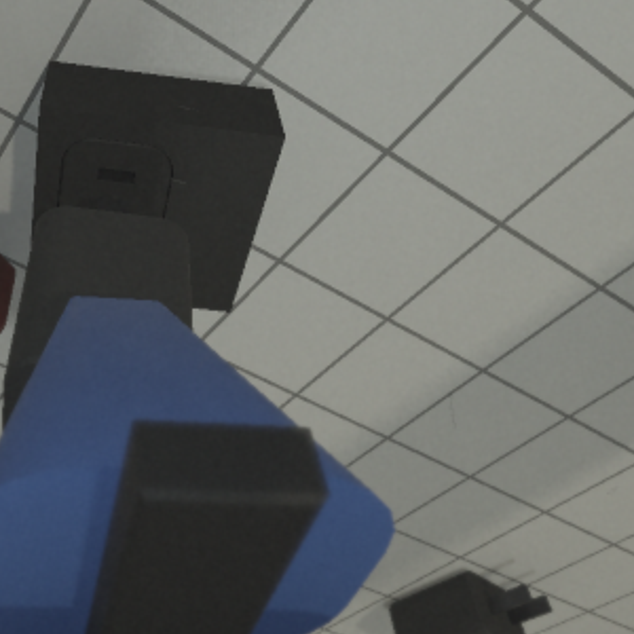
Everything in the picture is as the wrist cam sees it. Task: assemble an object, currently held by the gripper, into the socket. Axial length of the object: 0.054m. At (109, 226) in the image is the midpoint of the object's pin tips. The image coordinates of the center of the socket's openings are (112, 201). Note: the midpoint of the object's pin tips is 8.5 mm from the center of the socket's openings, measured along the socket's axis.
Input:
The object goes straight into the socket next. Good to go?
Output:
Yes. It's lined up and straight, so guide it straight in.
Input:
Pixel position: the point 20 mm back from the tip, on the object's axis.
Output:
(104, 290)
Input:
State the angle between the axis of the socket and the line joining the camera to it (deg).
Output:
34 degrees
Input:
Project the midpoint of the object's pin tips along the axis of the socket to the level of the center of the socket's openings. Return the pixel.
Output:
(111, 202)
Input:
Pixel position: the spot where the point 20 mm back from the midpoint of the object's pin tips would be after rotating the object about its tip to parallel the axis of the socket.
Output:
(105, 290)
